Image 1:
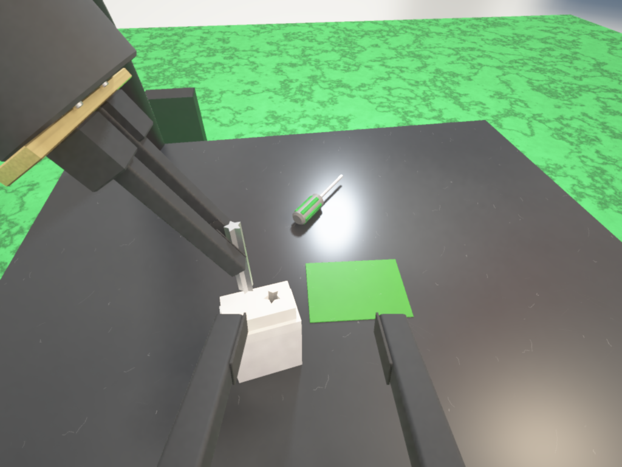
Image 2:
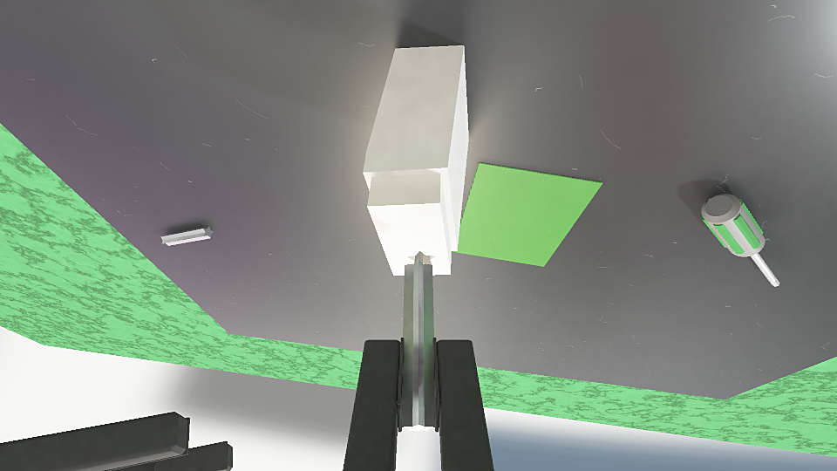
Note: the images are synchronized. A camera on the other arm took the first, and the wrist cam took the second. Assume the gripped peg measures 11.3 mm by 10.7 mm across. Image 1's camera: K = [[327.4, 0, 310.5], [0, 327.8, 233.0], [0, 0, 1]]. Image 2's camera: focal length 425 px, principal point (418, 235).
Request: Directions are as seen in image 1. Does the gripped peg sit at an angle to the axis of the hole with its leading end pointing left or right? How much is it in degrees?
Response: 0 degrees

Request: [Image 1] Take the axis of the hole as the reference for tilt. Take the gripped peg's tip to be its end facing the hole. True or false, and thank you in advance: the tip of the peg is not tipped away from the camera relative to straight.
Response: True

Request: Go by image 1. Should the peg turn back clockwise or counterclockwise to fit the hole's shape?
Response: counterclockwise
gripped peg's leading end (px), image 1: (246, 288)
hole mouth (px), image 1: (272, 296)
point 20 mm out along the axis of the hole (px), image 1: (270, 280)
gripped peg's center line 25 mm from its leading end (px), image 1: (241, 264)
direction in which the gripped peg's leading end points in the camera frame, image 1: [0.03, 0.78, 0.63]
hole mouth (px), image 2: (421, 259)
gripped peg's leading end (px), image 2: (418, 267)
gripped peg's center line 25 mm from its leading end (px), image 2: (418, 325)
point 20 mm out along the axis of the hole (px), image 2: (419, 298)
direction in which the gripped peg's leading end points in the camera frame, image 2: [0.00, -0.82, 0.57]
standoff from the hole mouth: 15 mm
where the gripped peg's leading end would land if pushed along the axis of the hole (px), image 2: (420, 236)
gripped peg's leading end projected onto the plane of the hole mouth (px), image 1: (249, 300)

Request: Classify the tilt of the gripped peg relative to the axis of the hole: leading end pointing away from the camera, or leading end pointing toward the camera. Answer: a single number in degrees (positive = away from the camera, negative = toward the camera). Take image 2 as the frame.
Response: +1

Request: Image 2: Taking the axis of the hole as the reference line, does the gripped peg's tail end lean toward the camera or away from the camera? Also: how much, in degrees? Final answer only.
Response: 1 degree toward

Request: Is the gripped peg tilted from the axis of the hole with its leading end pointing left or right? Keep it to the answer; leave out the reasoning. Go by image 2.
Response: left

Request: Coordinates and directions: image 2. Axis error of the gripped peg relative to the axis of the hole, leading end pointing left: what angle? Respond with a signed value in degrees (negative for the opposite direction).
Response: +3

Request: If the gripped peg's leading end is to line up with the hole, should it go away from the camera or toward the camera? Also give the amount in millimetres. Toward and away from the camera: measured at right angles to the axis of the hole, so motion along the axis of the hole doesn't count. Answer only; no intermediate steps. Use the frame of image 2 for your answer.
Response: 18 mm away
